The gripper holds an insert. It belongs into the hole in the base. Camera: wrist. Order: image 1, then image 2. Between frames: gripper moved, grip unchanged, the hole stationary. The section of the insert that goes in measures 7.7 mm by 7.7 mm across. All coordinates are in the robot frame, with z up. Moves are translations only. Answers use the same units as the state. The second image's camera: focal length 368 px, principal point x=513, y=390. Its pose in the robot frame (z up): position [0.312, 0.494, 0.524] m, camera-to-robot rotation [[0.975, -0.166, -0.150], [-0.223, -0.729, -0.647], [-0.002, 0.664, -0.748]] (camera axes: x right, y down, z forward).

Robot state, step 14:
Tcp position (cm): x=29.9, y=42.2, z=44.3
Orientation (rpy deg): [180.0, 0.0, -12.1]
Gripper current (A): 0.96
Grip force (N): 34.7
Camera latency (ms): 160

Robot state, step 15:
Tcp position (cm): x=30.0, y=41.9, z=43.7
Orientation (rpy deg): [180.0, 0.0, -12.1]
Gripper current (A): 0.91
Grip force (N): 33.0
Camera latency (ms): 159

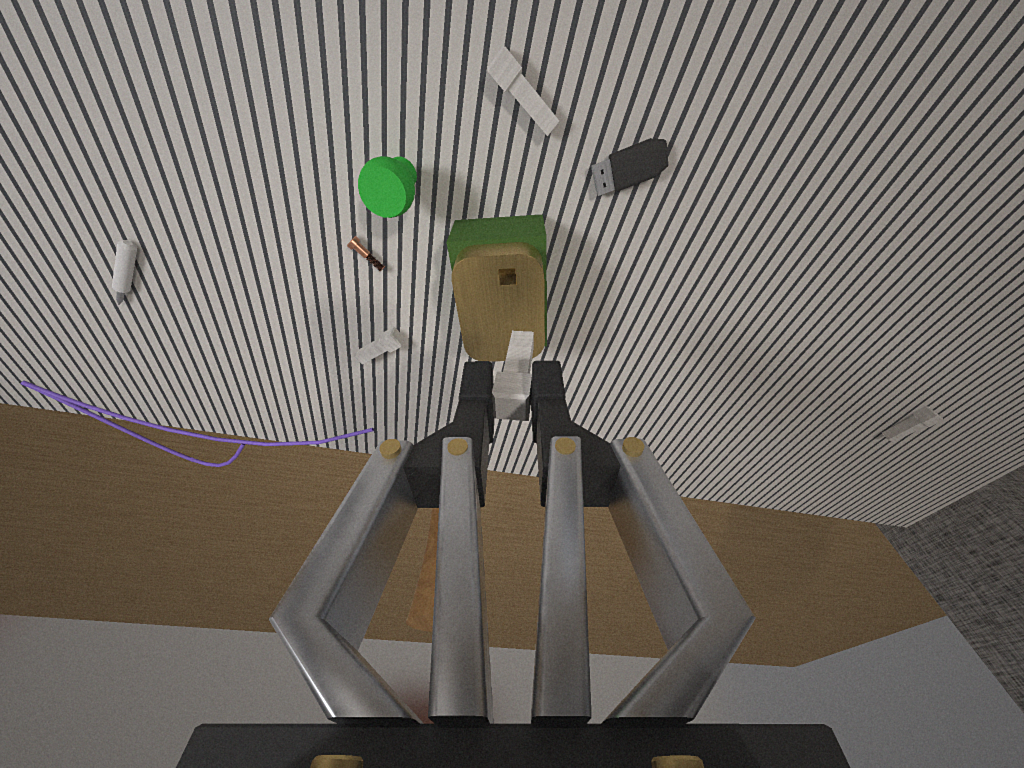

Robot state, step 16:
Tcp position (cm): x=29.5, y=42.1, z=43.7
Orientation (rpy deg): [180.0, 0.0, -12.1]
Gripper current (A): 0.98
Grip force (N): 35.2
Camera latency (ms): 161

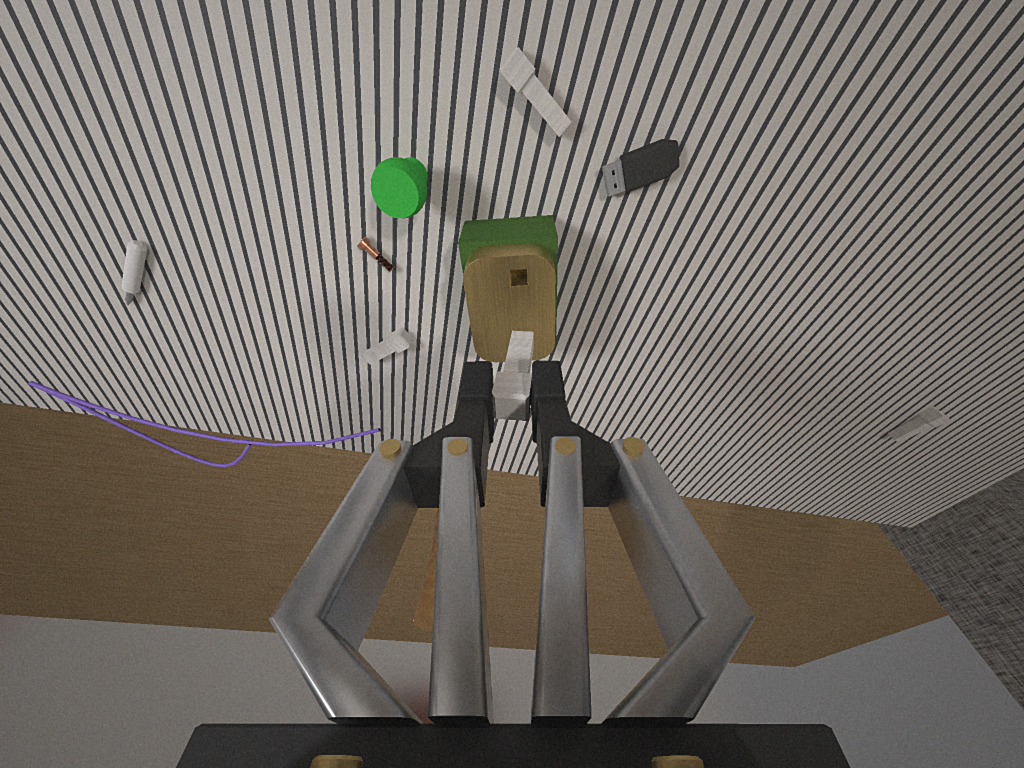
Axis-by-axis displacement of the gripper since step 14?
x=-0.4, y=-0.1, z=-0.6
